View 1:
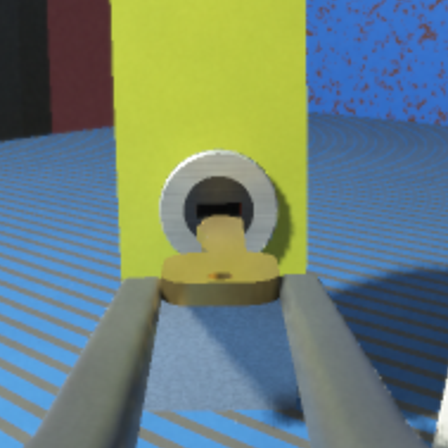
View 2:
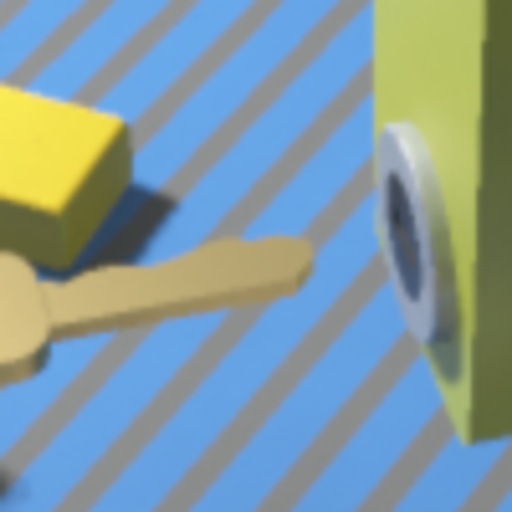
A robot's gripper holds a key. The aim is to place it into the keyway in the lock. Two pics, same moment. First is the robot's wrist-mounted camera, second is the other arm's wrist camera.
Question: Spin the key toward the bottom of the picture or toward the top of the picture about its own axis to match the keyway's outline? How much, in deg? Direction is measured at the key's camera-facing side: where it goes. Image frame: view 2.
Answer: 0 degrees
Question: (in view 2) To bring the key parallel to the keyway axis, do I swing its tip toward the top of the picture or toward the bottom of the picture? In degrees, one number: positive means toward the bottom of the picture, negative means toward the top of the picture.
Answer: 0
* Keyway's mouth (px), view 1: (218, 210)
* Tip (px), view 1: (219, 222)
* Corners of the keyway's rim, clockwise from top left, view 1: (195, 203), (241, 202), (241, 218), (196, 218)
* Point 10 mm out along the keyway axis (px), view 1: (218, 221)
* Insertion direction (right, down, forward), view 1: [0.02, -0.26, 0.97]
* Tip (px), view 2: (311, 255)
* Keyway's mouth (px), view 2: (403, 236)
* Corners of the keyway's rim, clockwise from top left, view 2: (392, 199), (415, 253), (415, 274), (392, 221)
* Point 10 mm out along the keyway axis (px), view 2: (319, 253)
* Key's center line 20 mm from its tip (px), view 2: (141, 289)
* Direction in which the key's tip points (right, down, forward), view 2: [0.97, -0.21, 0.12]
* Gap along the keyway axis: 0.0110 m
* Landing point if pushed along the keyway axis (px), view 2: (404, 237)
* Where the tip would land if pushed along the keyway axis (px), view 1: (219, 210)
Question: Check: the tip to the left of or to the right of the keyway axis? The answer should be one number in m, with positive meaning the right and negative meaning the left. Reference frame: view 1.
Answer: +0.0001
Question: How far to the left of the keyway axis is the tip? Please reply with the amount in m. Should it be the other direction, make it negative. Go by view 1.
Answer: -0.0001
